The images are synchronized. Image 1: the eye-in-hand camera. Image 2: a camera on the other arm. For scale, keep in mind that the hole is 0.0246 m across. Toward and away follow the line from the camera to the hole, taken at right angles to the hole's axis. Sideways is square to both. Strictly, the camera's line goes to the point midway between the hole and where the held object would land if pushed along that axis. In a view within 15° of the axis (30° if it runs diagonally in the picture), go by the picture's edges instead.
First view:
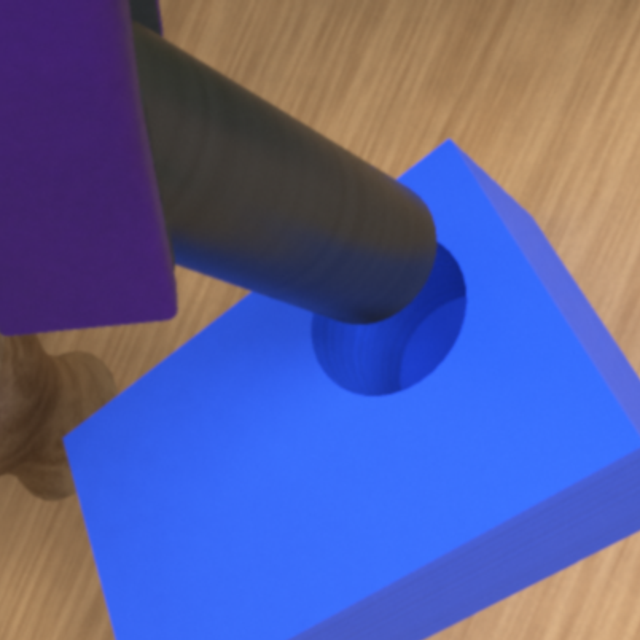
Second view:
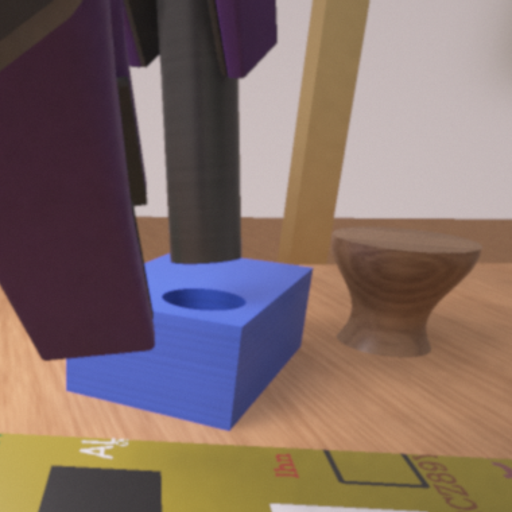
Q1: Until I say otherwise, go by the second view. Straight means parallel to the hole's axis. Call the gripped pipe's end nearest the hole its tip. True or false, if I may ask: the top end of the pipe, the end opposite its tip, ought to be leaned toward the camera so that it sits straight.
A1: True
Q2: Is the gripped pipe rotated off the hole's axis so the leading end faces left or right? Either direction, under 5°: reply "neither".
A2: right
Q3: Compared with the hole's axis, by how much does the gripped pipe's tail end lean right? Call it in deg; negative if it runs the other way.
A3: -7
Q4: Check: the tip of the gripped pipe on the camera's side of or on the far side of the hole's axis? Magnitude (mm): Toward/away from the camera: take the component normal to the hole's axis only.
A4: 5.6 mm to the camera's side
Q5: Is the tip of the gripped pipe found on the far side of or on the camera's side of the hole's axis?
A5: camera's side
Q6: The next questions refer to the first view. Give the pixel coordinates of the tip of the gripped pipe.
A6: (366, 252)
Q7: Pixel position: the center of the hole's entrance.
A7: (384, 313)
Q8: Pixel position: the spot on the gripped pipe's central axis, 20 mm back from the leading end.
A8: (285, 214)
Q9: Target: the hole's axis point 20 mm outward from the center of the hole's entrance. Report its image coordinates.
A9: (307, 265)
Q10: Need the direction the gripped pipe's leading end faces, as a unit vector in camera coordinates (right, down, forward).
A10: [0.66, 0.12, 0.74]
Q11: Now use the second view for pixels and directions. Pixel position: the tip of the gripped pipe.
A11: (205, 259)
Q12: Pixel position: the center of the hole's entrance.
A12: (203, 298)
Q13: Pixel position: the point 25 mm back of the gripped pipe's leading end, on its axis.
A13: (202, 163)
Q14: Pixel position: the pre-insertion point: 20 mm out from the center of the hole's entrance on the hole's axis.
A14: (210, 229)
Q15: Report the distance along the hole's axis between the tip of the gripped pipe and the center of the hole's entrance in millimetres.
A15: 12.7 mm
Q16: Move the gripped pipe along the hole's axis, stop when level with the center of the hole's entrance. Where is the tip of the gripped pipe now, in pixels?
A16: (201, 303)
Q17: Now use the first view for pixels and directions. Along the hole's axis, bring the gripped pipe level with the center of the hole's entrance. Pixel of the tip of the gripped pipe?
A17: (411, 283)
